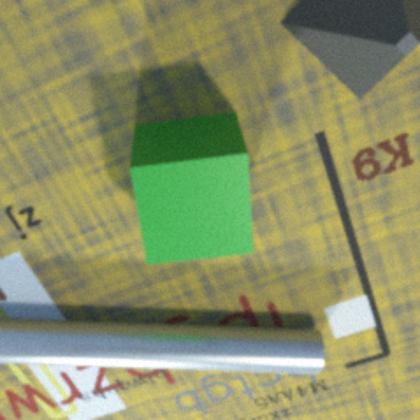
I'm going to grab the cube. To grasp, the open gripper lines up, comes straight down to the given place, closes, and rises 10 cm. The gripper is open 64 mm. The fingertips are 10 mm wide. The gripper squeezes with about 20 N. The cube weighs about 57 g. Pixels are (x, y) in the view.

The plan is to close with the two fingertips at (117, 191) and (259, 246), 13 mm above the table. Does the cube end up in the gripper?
No
